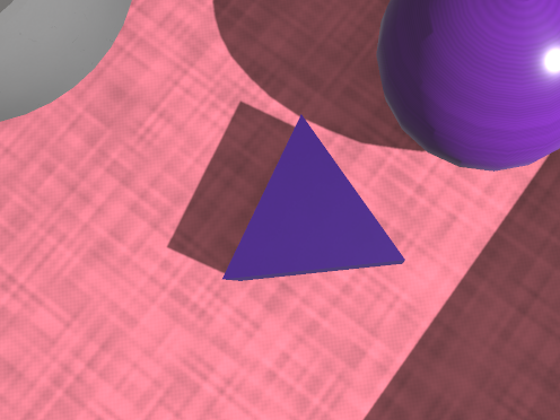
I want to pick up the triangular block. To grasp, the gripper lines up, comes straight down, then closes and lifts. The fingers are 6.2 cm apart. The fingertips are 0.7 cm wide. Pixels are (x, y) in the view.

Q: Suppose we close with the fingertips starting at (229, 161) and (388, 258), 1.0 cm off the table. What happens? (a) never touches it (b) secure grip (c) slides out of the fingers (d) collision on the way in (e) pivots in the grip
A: d
